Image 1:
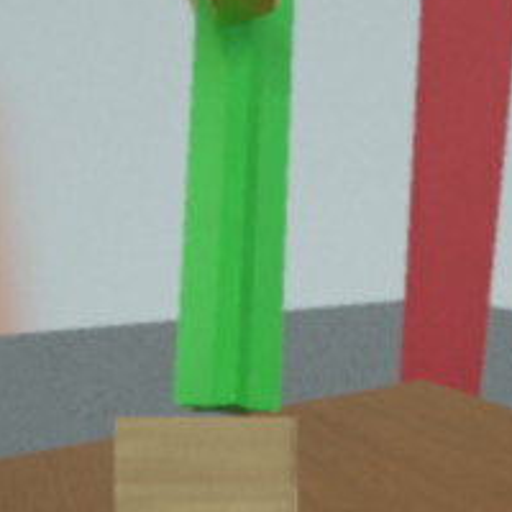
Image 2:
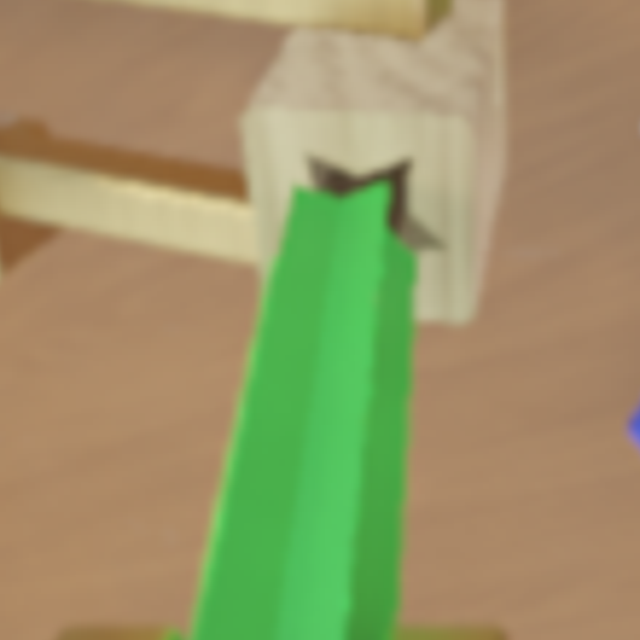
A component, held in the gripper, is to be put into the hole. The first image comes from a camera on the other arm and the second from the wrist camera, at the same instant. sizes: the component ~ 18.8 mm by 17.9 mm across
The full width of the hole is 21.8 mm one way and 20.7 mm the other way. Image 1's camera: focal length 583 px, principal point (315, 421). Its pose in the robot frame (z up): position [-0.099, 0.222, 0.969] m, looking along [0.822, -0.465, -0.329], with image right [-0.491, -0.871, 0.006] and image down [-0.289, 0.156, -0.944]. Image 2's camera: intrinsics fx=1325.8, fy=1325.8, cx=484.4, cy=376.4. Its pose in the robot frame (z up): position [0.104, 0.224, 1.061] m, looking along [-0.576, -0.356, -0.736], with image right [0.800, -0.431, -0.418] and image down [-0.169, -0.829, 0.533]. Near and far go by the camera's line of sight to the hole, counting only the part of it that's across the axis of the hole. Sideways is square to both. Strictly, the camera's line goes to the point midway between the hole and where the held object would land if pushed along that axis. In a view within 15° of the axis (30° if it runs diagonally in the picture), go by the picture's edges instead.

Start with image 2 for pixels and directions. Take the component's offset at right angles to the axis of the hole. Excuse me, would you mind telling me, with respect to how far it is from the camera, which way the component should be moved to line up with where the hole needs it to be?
Nearer the camera
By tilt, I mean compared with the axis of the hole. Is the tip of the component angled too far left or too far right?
Too far left
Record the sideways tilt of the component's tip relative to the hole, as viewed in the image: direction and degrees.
Left, 6.9°
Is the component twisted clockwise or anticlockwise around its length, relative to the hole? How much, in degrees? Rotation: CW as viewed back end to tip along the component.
clockwise, 0.8°
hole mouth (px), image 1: (216, 417)
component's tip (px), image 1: (225, 409)
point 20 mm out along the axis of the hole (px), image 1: (215, 308)
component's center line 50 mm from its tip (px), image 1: (237, 149)
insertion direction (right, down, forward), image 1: [0.00, 1.00, 0.01]
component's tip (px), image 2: (343, 237)
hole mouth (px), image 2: (362, 219)
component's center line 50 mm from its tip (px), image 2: (305, 511)
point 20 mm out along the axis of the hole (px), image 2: (331, 304)
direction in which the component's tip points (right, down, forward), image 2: [-0.01, -0.61, 0.79]
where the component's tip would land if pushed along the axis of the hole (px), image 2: (345, 232)
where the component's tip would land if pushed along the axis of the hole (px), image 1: (225, 417)
